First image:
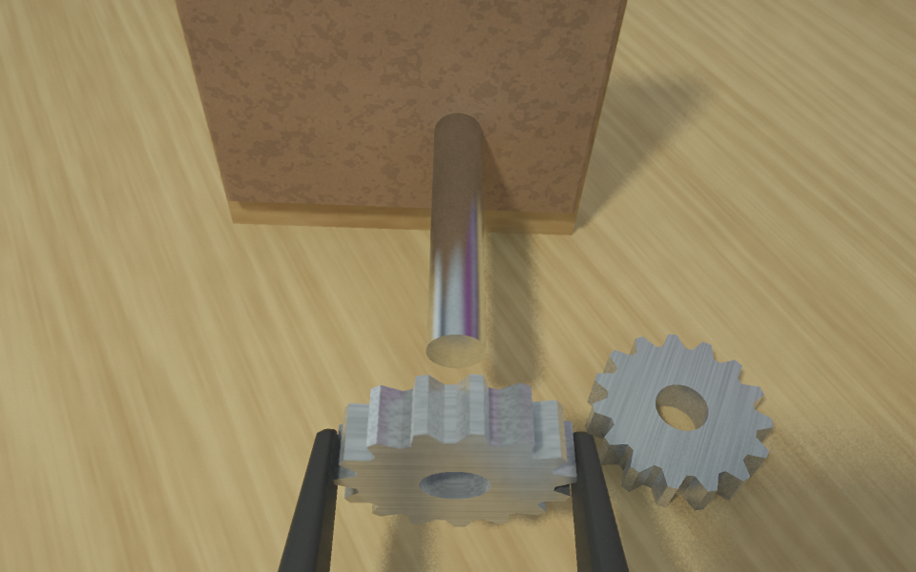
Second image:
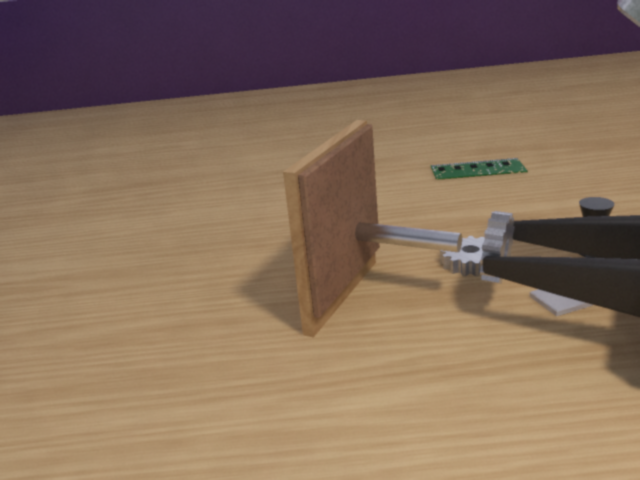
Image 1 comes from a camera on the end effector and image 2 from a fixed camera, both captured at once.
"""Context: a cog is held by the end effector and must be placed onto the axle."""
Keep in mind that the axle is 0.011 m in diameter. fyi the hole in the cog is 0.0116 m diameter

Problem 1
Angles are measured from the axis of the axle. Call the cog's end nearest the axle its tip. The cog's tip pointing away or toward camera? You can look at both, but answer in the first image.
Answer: toward
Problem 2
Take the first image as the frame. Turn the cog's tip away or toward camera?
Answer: away
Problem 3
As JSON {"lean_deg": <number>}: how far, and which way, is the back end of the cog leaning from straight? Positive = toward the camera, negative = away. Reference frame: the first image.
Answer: {"lean_deg": -3}
